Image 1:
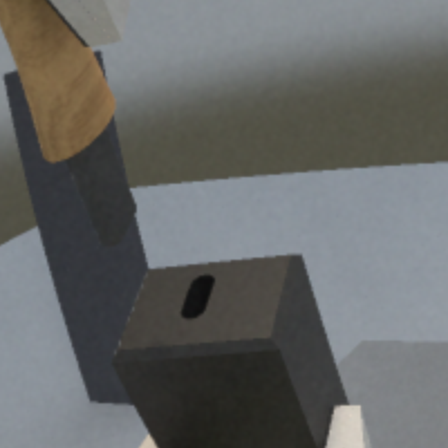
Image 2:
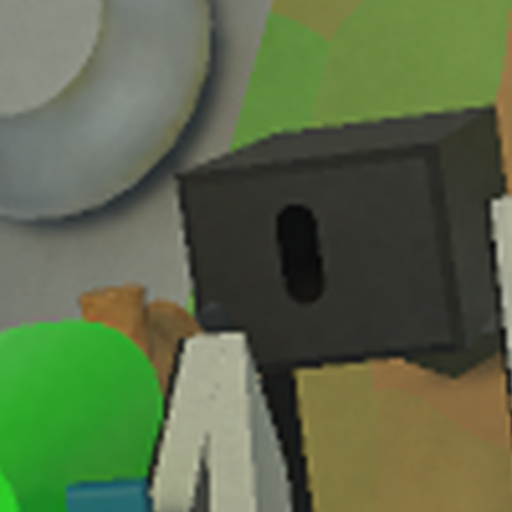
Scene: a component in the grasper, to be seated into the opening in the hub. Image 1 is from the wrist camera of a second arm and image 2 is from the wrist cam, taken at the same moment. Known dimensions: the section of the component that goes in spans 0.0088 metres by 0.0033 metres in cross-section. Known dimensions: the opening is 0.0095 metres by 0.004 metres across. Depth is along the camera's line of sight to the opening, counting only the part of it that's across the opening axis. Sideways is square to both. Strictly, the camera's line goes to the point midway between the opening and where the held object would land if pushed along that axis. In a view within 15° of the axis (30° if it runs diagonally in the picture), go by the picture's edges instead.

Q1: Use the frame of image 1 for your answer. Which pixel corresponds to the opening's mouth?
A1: [197, 296]

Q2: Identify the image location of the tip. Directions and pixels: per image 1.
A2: [119, 226]

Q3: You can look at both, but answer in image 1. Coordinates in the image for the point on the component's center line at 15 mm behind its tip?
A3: [80, 128]

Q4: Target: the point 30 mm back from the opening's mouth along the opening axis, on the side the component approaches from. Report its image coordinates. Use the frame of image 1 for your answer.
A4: [131, 117]

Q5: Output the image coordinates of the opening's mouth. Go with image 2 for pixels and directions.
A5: [300, 254]

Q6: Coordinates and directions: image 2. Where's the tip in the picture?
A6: [220, 354]

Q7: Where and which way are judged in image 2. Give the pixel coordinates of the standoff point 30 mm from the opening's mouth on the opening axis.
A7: [220, 310]

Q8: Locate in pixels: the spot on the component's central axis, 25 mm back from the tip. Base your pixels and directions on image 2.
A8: [137, 419]

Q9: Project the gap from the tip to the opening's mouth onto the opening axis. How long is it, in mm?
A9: 17.7 mm

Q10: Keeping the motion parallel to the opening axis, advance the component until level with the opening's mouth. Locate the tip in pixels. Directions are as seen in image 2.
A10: [266, 318]

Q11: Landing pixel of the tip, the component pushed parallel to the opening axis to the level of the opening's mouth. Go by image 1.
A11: [162, 325]

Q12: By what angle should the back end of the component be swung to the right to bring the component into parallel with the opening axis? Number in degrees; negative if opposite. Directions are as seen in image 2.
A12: 0

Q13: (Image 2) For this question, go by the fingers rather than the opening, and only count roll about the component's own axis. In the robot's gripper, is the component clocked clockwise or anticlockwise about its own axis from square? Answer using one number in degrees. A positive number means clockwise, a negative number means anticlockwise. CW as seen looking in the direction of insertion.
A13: 0

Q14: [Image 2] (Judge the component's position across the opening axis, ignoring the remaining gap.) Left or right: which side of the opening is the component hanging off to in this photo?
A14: left

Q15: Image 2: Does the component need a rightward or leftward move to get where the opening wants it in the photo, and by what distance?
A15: Rightward, 3.5 mm

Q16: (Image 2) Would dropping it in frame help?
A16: No

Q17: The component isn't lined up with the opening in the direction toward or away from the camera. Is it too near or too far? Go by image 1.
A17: Too near

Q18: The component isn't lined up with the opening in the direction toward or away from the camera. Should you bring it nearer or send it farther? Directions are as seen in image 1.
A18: Farther
